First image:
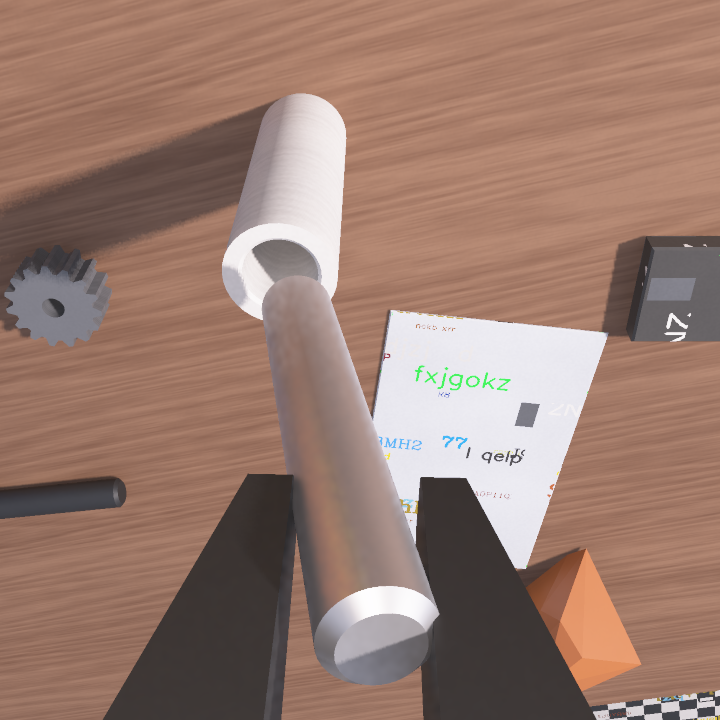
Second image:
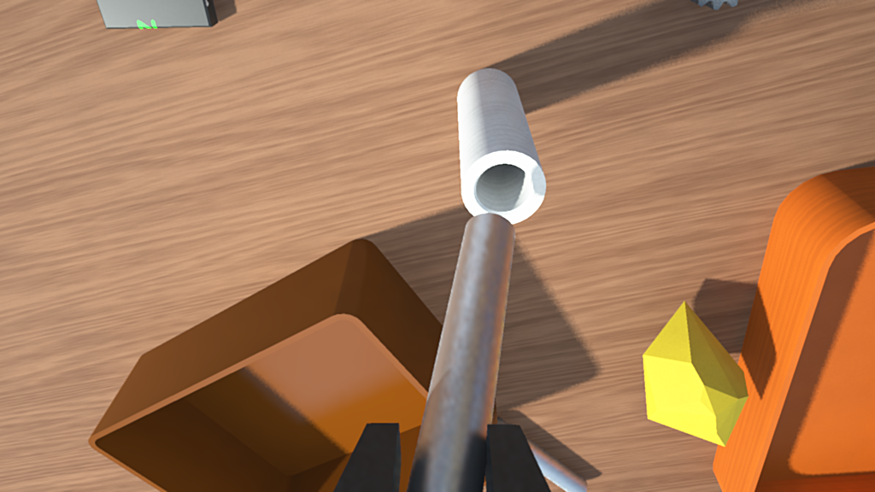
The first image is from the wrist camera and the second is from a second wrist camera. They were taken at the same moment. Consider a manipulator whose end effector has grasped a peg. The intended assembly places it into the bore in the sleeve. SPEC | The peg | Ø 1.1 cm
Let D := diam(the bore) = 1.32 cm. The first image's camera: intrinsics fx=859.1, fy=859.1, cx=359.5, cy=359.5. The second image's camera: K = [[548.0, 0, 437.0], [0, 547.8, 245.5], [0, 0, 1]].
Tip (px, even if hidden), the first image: (295, 304)
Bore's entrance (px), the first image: (279, 275)
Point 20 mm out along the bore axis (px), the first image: (268, 342)
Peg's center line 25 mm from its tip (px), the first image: (313, 377)
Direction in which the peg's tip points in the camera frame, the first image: [-0.16, -0.44, 0.88]
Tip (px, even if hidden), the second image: (490, 227)
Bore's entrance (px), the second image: (503, 189)
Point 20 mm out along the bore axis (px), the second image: (511, 236)
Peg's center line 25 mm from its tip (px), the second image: (475, 315)
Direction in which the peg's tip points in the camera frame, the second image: [0.18, -0.69, 0.70]
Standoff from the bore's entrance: 1.30 cm
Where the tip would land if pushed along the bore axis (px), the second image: (487, 198)
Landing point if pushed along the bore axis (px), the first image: (301, 263)

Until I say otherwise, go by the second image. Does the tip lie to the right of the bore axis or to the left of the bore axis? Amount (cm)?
0.41 cm left

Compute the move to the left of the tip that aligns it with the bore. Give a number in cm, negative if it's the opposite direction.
-0.41

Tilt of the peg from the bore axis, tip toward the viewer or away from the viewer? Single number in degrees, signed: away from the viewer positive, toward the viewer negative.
-8

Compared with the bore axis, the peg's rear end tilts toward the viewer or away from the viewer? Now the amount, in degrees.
8° away

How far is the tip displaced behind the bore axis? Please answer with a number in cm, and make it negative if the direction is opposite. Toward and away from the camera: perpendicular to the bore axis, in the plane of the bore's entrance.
0.17

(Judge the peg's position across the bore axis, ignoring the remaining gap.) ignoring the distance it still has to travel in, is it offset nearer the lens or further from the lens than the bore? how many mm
further from the lens, 1.7 mm

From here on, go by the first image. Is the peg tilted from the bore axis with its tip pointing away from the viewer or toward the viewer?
Away

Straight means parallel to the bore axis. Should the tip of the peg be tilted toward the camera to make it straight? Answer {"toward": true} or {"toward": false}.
{"toward": true}
